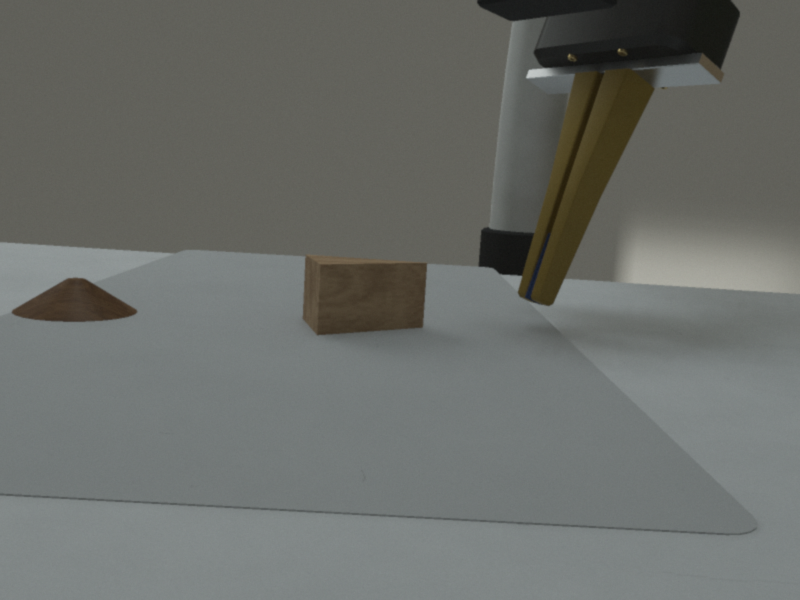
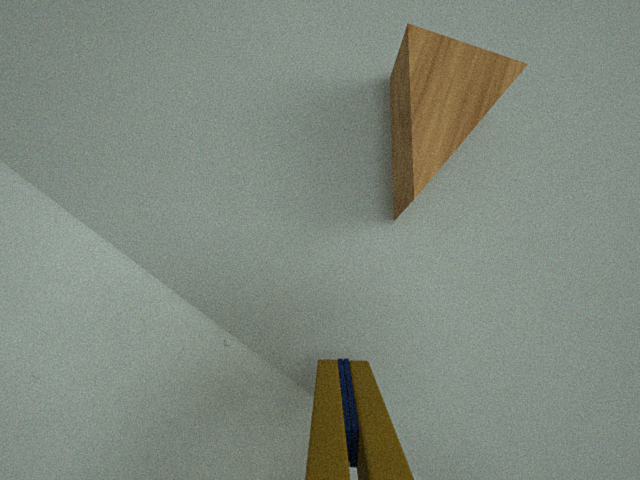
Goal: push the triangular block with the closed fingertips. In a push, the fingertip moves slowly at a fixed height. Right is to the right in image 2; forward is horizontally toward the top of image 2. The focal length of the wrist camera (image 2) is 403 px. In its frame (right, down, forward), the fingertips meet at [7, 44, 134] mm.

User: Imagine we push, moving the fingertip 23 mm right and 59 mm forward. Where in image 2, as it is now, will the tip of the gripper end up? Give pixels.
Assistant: [404, 199]

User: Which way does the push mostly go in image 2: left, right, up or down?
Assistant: up

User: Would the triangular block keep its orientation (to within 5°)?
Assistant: Yes
